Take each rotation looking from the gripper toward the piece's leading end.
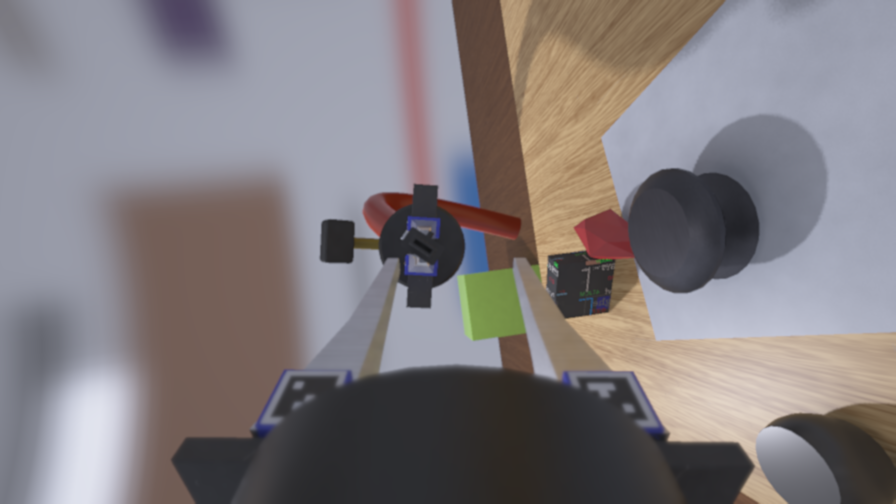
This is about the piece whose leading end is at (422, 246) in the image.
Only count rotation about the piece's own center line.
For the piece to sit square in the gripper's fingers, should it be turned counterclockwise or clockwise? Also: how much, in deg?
clockwise, 30°
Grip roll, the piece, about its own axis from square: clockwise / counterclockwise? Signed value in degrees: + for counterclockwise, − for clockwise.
+30
